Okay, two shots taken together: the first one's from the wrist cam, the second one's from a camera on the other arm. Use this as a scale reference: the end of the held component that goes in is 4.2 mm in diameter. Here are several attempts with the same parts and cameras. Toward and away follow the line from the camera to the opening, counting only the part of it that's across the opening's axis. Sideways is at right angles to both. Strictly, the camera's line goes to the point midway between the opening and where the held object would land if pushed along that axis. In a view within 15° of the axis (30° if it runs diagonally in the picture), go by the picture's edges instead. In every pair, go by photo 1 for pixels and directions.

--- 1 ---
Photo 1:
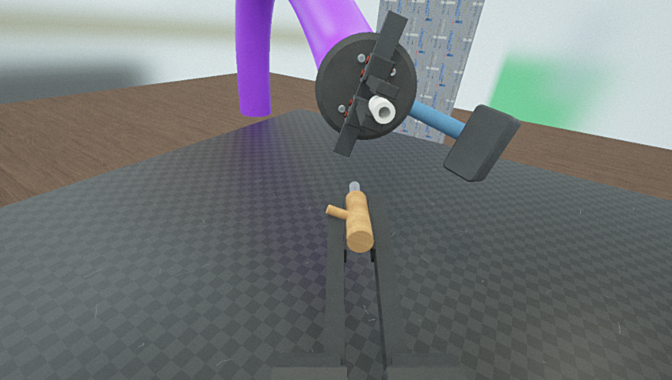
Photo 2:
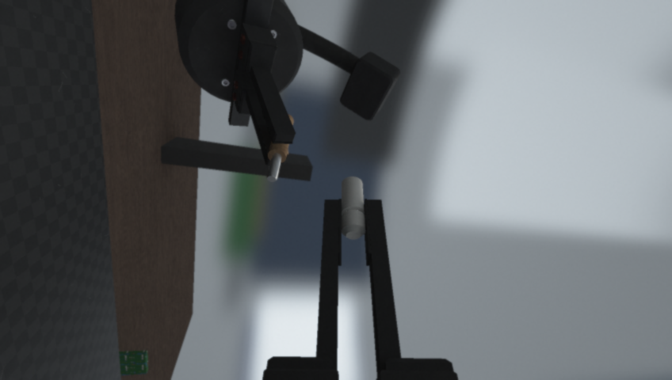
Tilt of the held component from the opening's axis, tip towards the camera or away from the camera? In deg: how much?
0°

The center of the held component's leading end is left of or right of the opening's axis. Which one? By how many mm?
left, 19.9 mm

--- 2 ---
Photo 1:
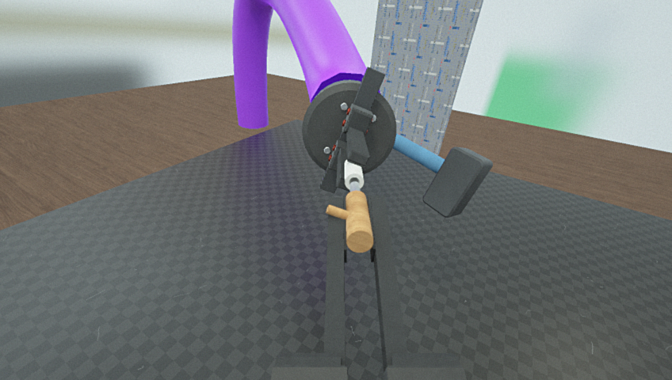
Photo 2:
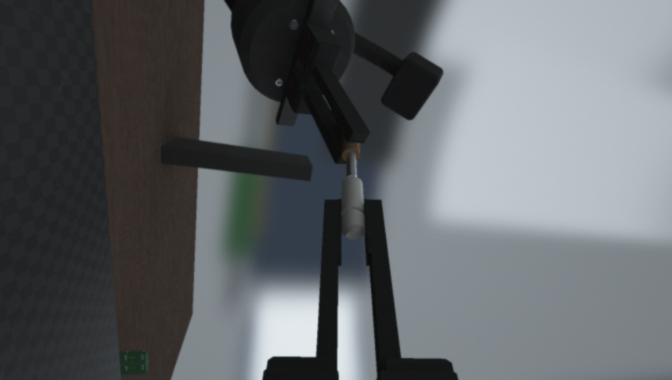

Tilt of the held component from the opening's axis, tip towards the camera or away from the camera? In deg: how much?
0°

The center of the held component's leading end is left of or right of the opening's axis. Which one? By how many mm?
0.0 mm

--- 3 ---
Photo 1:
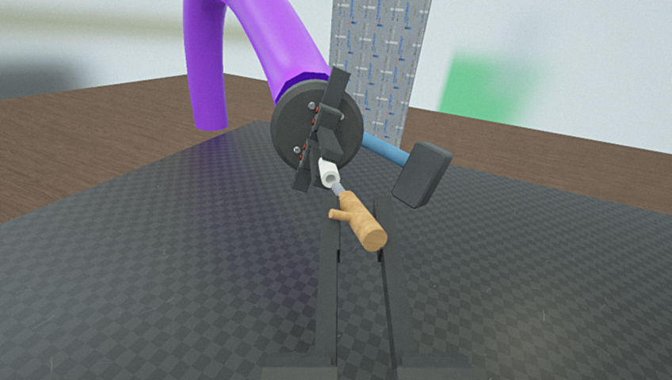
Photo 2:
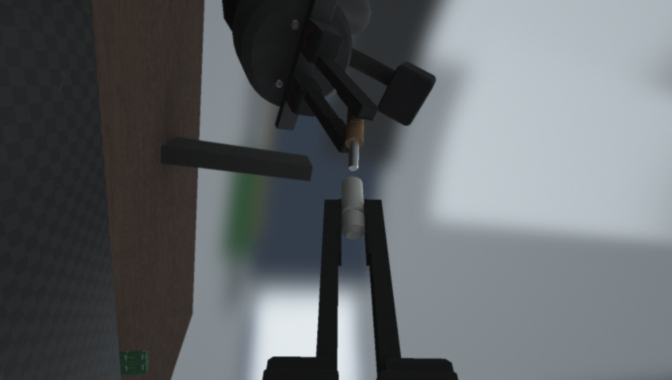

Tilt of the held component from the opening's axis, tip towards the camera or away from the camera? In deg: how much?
towards, 3°

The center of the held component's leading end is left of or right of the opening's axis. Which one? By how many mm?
right, 1.3 mm

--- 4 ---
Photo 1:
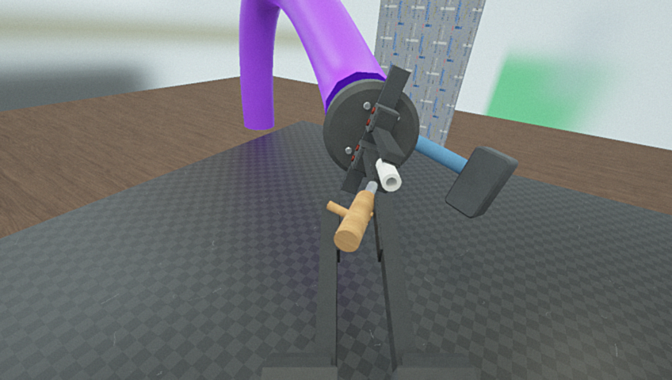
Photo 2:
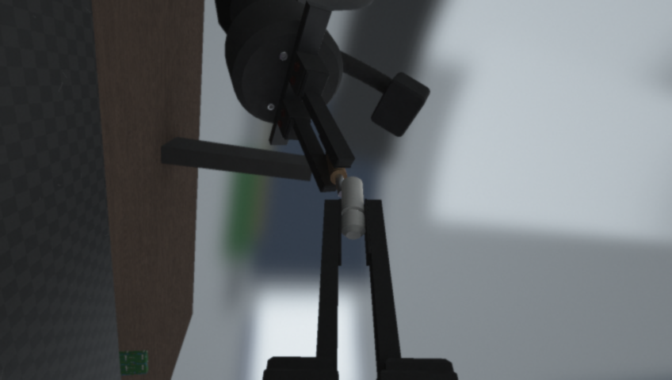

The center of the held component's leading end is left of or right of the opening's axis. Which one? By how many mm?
left, 7.8 mm
